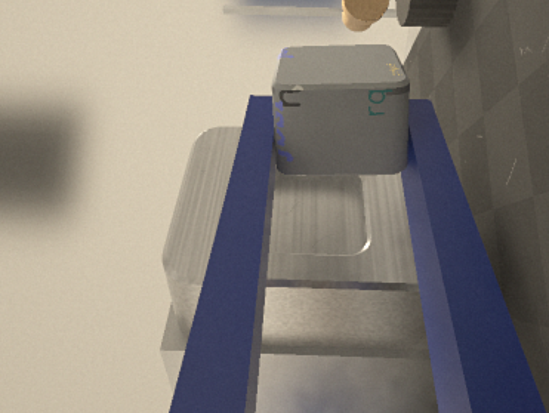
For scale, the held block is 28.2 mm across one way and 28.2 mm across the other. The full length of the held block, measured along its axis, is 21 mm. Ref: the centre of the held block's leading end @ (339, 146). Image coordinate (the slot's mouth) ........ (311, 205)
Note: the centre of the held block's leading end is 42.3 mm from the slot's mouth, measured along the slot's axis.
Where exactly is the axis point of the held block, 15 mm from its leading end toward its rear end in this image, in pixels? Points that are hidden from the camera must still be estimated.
(338, 86)
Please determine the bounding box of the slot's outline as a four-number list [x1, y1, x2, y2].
[254, 164, 369, 253]
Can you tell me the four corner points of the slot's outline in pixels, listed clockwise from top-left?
(263, 164), (361, 167), (369, 253), (254, 249)
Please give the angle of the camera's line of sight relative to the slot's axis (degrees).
38.9 degrees
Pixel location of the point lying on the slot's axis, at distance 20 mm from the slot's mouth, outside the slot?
(313, 159)
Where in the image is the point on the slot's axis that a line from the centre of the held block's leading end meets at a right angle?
(315, 99)
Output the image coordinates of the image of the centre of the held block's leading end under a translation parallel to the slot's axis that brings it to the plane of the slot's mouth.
(331, 253)
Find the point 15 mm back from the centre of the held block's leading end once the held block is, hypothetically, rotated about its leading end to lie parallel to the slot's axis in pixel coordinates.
(343, 96)
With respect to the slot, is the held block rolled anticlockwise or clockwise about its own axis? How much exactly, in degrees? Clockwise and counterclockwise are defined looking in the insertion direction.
0.0 degrees
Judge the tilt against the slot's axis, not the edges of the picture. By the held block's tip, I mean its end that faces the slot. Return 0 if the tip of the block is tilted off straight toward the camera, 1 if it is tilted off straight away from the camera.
0
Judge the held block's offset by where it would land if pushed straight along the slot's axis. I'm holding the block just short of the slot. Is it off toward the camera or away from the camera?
It's off toward the camera.
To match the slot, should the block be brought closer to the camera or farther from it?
Farther
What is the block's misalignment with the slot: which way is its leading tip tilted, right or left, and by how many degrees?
Right, 4.1 degrees
